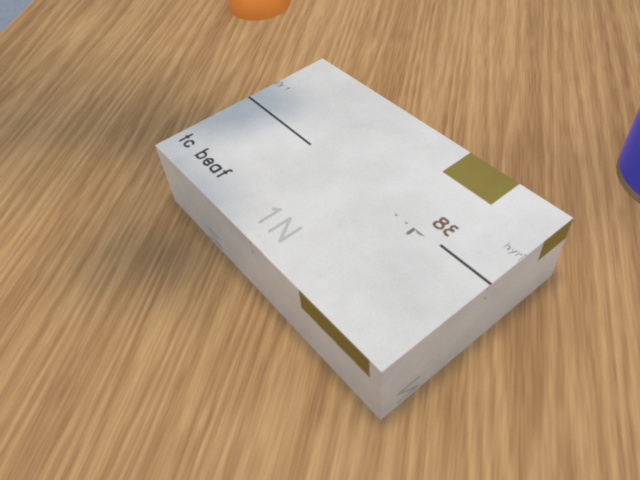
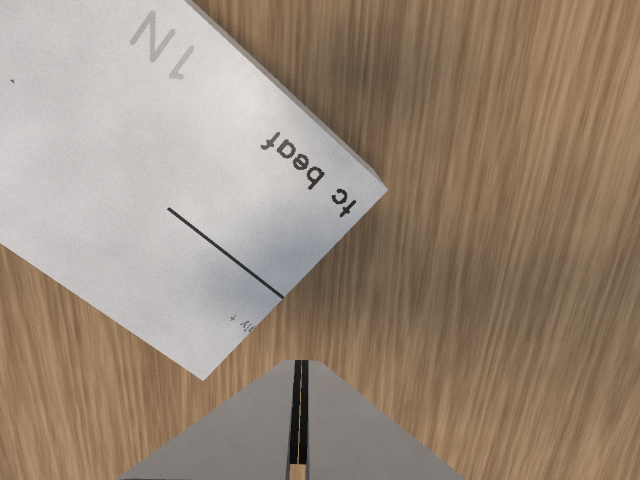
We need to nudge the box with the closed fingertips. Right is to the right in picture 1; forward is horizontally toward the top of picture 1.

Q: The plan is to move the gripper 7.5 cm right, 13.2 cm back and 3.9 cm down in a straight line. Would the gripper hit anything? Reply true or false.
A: false
